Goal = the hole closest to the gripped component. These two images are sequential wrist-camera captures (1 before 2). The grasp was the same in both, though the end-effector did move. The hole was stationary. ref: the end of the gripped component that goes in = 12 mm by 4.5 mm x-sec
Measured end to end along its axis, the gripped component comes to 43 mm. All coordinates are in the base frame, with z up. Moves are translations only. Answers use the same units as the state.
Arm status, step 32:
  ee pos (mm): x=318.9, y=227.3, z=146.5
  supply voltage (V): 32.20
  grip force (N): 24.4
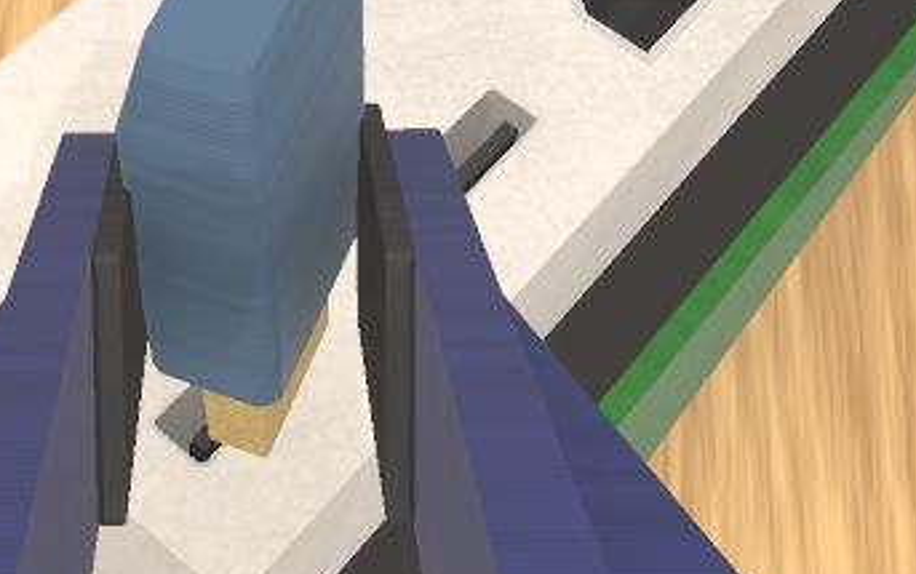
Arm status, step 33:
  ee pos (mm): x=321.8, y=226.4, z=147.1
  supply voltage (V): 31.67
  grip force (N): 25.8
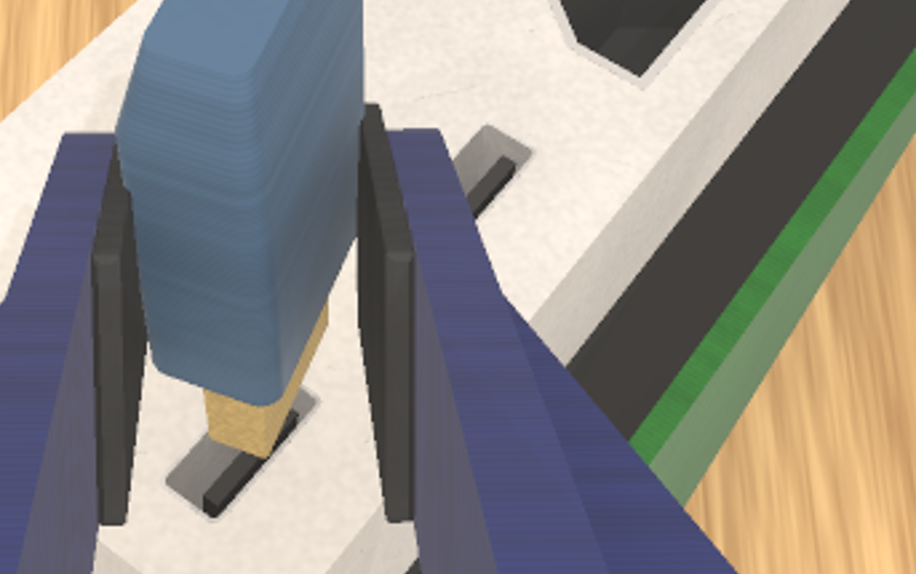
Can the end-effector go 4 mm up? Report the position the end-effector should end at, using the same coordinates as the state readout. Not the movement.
x=321.8, y=226.4, z=151.1
